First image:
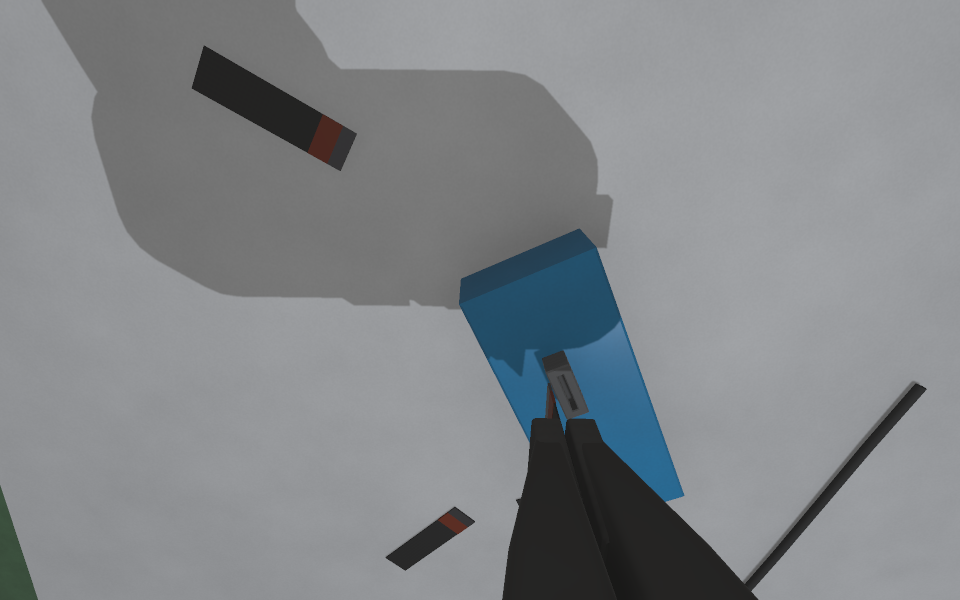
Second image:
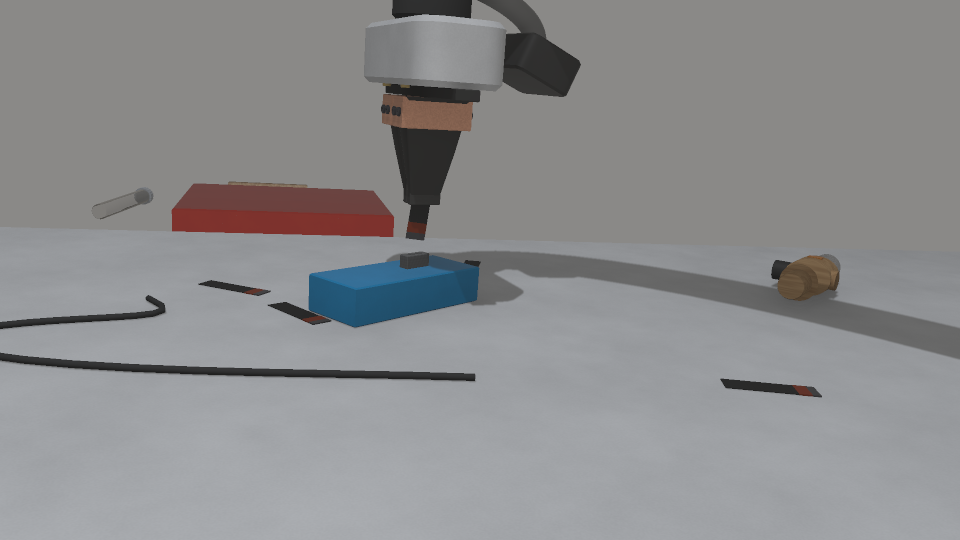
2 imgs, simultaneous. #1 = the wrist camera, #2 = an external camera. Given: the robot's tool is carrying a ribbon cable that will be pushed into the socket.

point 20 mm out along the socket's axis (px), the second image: [416, 219]
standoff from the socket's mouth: 7 mm
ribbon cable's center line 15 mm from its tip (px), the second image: [419, 214]
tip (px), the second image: [414, 239]

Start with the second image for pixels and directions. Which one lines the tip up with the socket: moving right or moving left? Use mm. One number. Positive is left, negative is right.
-1
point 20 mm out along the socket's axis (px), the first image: [585, 444]
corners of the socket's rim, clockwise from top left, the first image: [557, 377], [563, 374], [578, 409], [572, 411]
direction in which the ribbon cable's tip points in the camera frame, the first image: [0.04, -0.27, 0.96]

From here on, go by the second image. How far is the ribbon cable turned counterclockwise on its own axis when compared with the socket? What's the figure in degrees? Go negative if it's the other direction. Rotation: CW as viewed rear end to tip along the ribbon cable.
-25

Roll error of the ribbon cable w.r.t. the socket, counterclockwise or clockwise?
clockwise

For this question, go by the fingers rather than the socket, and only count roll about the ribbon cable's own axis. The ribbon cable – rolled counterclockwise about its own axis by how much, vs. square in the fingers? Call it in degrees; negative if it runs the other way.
0
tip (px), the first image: [547, 403]

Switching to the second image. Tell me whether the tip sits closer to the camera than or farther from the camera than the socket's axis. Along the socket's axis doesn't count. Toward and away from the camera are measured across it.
farther

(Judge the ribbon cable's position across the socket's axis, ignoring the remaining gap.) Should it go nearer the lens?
Yes
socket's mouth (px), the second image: [414, 253]
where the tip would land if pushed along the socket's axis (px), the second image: [414, 251]
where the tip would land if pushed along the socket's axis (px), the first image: [543, 387]

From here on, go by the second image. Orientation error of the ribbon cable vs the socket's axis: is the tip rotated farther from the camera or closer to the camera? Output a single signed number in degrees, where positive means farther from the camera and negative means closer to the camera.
-4

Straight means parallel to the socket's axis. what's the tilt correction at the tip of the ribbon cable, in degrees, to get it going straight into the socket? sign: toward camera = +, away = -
-4°
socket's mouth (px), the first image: [568, 393]

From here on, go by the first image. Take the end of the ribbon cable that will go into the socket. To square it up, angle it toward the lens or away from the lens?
Toward the lens

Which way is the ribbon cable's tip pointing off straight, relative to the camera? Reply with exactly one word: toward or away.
away
